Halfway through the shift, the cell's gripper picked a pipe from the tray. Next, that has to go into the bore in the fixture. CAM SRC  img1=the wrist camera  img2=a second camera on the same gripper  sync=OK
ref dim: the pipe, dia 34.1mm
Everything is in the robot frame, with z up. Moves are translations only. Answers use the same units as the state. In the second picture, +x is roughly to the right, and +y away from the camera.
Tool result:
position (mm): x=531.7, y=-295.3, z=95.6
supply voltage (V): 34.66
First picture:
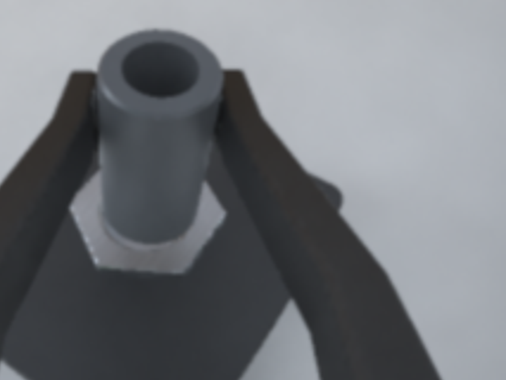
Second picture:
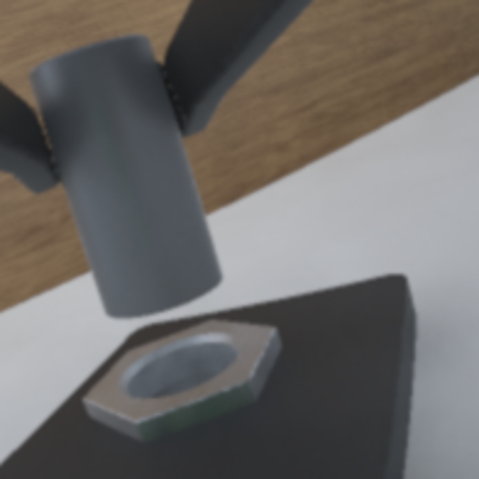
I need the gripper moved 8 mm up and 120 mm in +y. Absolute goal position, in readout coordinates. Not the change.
x=531.7, y=-175.3, z=103.6
